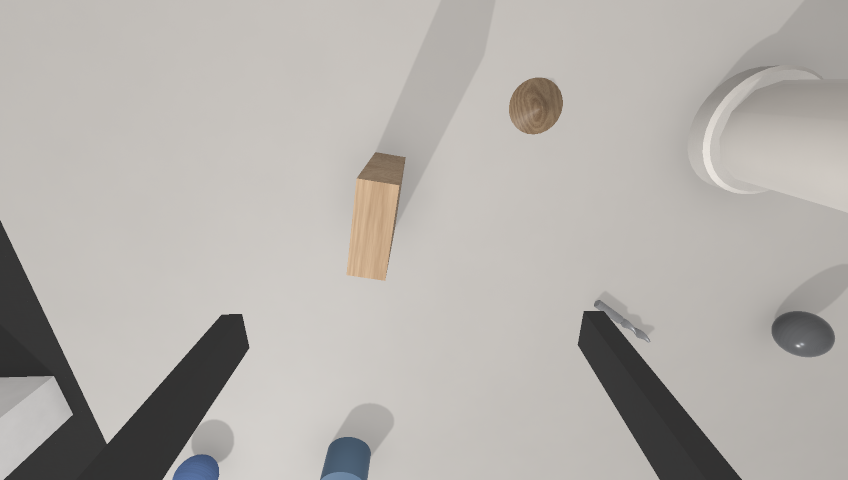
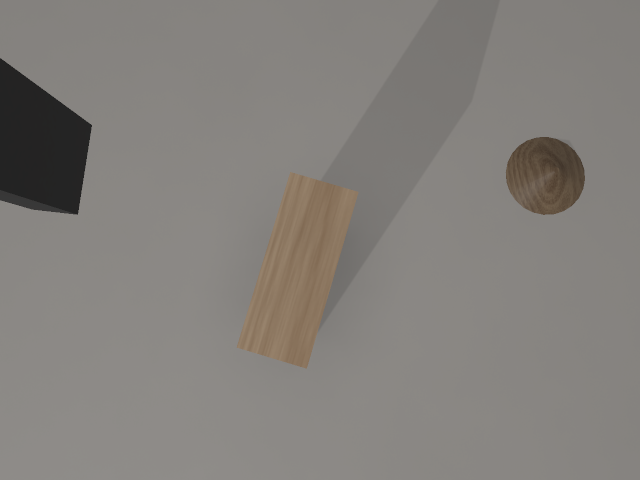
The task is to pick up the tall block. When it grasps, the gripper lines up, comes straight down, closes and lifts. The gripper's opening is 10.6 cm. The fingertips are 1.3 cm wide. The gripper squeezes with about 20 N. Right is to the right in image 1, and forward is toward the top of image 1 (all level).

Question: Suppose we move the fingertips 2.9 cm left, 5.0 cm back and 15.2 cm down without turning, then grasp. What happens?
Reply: The fingers miss it, and close on air.

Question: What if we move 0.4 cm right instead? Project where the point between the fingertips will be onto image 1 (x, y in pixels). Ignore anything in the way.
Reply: (425, 329)
